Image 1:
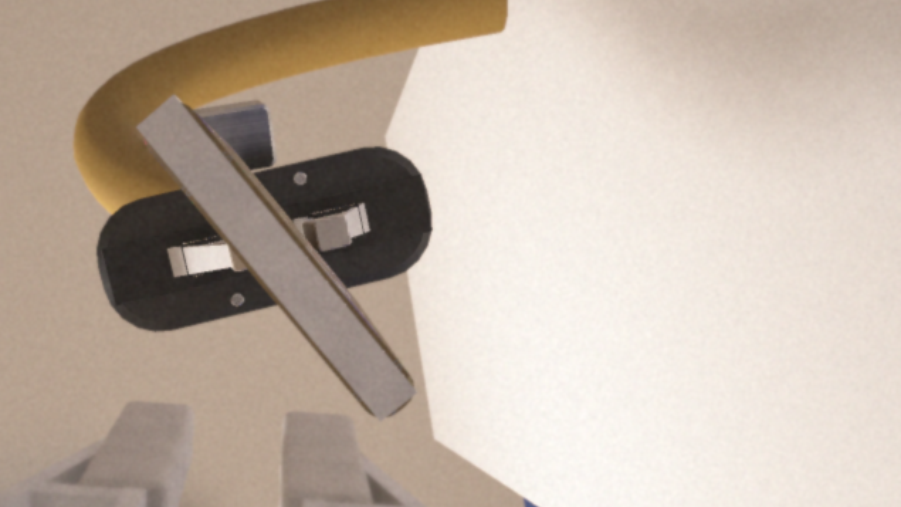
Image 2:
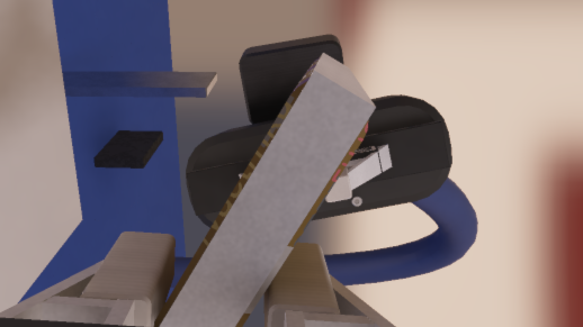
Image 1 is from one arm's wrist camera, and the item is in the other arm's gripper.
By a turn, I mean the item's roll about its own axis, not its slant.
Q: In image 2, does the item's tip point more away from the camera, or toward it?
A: Away
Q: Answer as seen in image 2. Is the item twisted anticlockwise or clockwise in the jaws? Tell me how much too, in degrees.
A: 27° clockwise
